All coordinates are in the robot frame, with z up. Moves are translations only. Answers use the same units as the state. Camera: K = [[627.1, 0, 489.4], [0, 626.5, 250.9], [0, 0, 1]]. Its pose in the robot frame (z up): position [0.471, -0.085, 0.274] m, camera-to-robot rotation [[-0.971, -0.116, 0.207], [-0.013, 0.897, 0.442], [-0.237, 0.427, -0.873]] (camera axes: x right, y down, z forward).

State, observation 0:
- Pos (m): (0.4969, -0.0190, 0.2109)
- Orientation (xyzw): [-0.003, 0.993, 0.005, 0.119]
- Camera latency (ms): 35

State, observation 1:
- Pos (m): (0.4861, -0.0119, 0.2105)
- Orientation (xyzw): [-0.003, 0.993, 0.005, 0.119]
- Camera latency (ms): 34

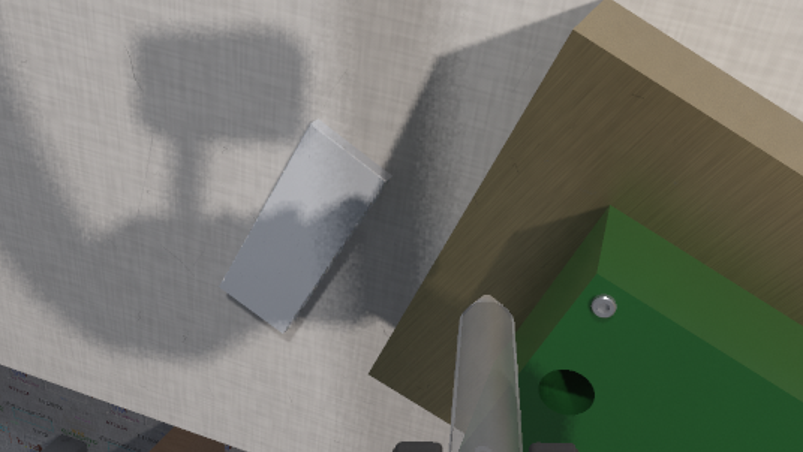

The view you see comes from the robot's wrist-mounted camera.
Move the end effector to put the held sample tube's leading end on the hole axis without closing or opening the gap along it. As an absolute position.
(0.4664, 0.0110, 0.2105)
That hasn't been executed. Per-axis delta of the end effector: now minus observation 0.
(-0.0108, 0.0071, -0.0004)
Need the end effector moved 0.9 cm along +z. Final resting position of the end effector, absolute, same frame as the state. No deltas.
(0.4861, -0.0119, 0.2195)
